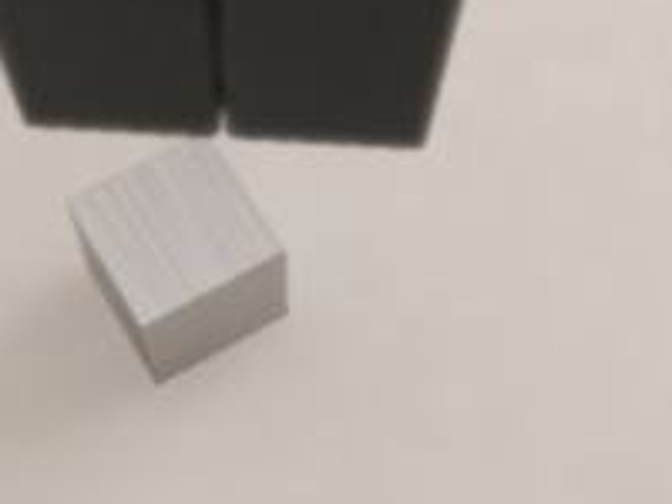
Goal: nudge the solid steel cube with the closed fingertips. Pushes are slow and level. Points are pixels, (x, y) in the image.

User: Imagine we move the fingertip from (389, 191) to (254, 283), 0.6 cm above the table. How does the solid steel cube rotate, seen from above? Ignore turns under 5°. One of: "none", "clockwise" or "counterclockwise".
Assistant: clockwise
